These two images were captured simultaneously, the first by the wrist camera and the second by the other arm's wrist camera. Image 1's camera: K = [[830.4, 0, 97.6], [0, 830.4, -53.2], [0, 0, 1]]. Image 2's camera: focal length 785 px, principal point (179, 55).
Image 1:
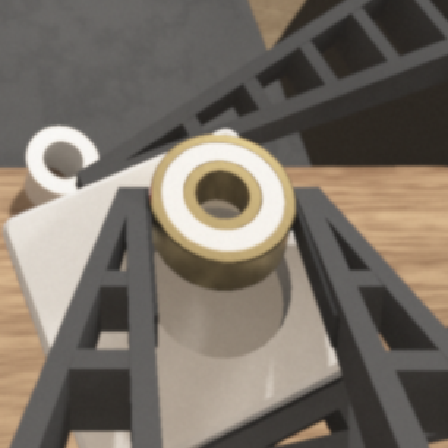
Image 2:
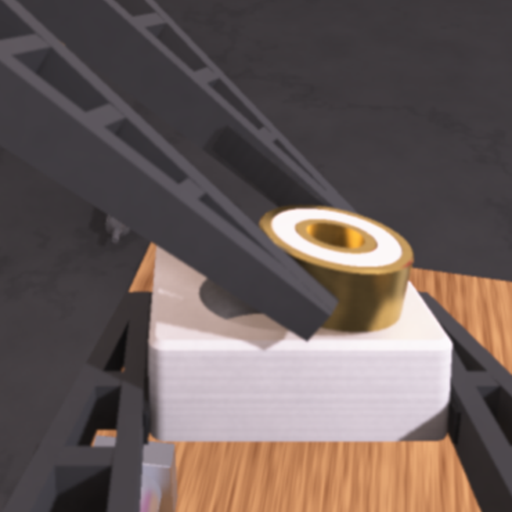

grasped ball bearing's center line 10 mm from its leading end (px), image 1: (222, 194)
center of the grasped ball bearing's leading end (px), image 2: (325, 291)
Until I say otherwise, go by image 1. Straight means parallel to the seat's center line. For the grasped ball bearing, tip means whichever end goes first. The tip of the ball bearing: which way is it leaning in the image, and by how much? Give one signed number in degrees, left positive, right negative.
-3°
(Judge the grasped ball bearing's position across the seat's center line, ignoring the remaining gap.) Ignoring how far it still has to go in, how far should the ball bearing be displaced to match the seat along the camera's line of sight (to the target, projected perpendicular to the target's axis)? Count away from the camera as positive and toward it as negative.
-8.7 mm
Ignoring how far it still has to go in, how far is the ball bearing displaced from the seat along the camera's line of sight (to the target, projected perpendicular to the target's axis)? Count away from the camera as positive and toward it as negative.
+8.7 mm
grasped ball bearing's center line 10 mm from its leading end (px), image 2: (335, 235)
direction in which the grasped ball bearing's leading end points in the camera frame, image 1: [0.02, 0.74, 0.67]
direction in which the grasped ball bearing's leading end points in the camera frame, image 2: [-0.14, 0.97, 0.19]
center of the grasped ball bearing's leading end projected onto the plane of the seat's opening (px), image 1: (217, 228)
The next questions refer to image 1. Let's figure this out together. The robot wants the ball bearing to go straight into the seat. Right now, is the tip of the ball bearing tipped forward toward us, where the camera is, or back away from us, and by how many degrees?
Forward toward us, 8 degrees.
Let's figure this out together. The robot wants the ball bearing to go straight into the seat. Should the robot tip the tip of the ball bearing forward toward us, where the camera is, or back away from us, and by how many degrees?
Back away from us, 8 degrees.
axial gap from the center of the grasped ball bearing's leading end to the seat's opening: 2.4 mm
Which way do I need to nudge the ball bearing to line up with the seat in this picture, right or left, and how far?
Right, 2.3 mm
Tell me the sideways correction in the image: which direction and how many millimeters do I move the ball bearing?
Right, 2.3 mm
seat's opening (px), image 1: (217, 278)
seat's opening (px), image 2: (274, 293)
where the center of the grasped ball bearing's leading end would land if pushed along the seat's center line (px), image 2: (324, 304)
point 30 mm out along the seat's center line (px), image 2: (277, 124)
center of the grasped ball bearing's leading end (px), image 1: (218, 223)
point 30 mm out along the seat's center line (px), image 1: (235, 214)
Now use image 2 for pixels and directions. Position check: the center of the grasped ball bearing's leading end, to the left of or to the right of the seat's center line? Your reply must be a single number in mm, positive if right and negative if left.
8.5
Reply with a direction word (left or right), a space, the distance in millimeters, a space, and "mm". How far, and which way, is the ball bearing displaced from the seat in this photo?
right 8.5 mm
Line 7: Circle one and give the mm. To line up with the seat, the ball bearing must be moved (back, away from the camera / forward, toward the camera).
Back, away from the camera, 2.9 mm
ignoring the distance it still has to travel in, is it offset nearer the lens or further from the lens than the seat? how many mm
nearer the lens, 2.9 mm
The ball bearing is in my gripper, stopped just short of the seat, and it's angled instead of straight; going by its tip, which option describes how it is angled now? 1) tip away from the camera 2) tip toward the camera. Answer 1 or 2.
1
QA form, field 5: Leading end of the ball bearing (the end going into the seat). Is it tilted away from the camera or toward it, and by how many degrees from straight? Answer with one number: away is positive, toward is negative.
2°
